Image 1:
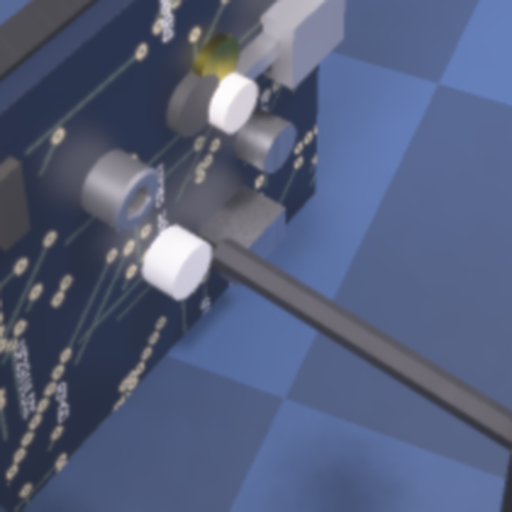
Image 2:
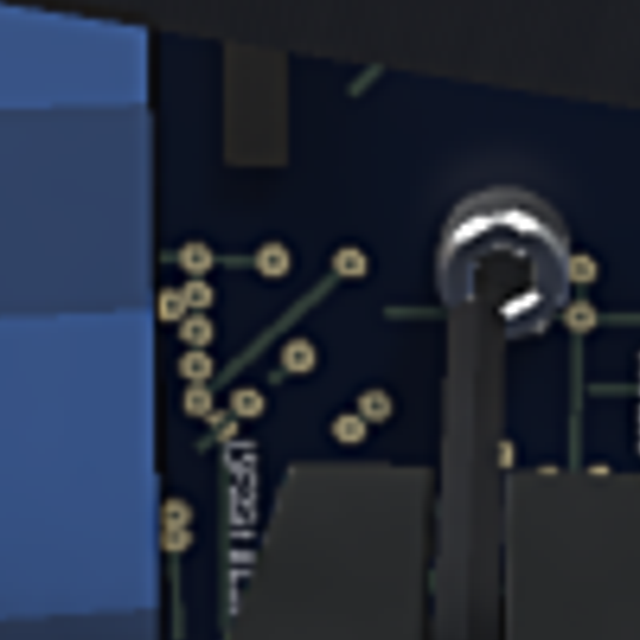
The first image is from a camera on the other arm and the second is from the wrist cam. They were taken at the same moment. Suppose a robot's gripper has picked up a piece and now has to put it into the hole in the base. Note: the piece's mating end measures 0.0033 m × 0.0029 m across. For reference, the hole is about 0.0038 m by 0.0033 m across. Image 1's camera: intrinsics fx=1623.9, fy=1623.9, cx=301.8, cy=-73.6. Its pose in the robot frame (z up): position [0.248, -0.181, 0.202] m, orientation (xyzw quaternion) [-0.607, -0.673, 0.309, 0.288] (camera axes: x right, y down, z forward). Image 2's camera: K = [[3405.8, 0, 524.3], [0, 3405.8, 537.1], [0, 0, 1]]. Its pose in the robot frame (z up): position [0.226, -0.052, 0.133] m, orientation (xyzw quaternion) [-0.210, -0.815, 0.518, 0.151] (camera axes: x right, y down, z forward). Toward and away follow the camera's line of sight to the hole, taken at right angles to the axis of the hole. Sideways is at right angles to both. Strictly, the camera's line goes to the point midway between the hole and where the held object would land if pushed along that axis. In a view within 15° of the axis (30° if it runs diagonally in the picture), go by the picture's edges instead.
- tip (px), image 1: (218, 250)
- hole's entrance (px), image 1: (139, 201)
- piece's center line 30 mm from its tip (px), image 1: (468, 404)
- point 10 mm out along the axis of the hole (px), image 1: (213, 245)
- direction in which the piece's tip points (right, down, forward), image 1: [-0.81, -0.41, 0.42]
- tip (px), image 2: (477, 321)
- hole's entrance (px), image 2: (504, 280)
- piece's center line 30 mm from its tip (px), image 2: (467, 582)
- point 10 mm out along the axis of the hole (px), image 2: (503, 345)
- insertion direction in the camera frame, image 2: [0.00, -0.42, 0.91]
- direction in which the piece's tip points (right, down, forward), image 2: [0.00, -0.45, 0.89]
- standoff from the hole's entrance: 11.9 mm
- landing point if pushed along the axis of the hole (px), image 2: (479, 245)
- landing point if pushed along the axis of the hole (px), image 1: (129, 197)

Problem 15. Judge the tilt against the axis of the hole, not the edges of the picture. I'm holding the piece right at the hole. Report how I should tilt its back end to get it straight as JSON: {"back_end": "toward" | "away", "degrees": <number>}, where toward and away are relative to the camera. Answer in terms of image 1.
{"back_end": "toward", "degrees": 2}

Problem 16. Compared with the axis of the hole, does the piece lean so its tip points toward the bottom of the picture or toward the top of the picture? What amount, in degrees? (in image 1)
up, 1 degree

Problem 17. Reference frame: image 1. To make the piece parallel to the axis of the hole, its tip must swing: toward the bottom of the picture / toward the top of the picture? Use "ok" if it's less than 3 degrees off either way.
ok

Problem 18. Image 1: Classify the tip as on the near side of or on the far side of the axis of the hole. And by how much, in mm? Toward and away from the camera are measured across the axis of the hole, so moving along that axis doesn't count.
near side, 2.5 mm

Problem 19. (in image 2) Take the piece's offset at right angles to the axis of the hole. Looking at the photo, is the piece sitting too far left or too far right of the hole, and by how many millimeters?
Too far left, 1.4 mm
